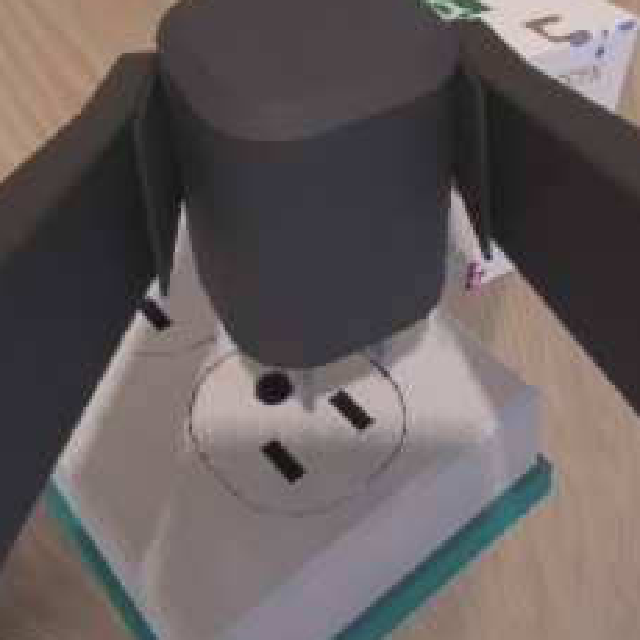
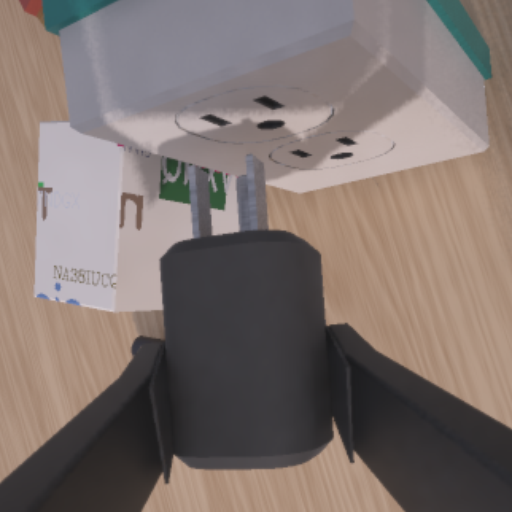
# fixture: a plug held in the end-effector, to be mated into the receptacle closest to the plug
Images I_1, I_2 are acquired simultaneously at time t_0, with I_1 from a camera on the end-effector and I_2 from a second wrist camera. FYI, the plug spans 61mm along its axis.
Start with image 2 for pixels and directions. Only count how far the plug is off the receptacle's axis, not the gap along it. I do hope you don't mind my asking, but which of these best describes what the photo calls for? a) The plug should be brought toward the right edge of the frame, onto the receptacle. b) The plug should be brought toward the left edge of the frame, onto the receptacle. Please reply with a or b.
a
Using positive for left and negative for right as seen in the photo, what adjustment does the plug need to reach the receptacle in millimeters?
-5.3 mm
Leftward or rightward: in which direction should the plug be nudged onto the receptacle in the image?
Rightward
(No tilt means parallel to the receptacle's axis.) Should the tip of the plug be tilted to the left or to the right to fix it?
The tip should be tilted to the left.
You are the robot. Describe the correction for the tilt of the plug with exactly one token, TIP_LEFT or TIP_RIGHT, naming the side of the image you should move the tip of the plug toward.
TIP_LEFT
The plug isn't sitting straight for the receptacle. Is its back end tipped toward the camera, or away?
Toward
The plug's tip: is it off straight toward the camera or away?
Away, by 3°.
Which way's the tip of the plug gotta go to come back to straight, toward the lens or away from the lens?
Toward
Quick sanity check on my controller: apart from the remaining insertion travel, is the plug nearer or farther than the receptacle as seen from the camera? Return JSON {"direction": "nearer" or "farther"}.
{"direction": "farther"}
